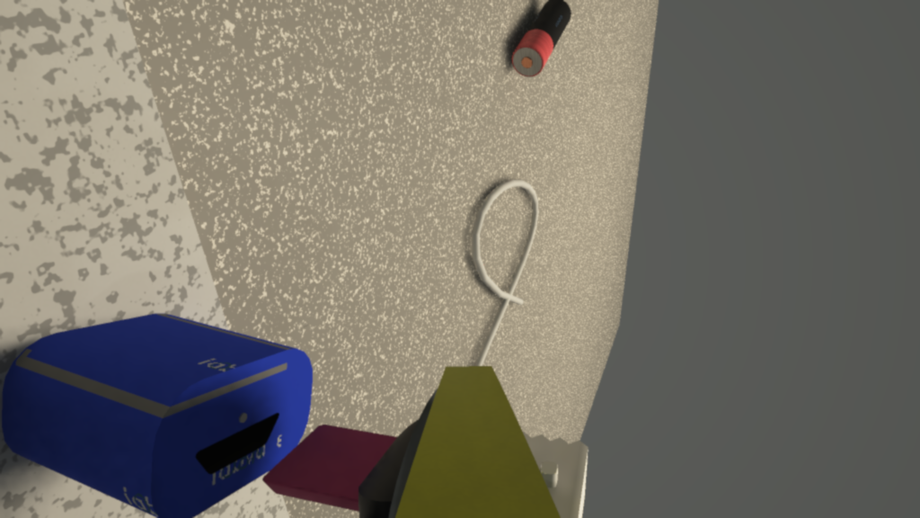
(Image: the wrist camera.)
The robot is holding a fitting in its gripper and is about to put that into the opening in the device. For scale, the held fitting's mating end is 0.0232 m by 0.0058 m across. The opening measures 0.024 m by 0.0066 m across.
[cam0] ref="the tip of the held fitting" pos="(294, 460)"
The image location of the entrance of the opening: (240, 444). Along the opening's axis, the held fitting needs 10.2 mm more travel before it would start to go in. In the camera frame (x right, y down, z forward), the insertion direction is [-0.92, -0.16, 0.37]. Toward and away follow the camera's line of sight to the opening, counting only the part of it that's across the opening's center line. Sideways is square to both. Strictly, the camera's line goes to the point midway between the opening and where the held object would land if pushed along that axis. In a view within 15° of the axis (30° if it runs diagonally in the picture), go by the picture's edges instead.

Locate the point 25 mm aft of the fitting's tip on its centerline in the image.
(402, 481)
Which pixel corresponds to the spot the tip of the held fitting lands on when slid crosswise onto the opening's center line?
(278, 458)
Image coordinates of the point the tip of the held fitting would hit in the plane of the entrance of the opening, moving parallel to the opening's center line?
(256, 447)
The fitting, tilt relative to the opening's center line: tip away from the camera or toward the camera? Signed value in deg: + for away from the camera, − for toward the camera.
-3
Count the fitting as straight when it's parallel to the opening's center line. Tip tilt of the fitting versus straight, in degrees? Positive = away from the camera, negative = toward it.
-3°
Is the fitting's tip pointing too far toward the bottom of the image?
Yes
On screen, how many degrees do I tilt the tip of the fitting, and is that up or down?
7°, up
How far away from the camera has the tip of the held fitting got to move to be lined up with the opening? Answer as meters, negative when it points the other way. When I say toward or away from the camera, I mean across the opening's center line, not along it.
-0.0058
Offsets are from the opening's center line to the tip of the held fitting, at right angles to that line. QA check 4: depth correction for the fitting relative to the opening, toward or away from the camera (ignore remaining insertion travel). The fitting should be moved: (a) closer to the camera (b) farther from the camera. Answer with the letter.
a
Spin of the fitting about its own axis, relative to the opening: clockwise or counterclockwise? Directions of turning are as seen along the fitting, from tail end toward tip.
Counterclockwise
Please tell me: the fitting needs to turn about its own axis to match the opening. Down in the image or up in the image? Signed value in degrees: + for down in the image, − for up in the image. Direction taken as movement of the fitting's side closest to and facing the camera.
-6
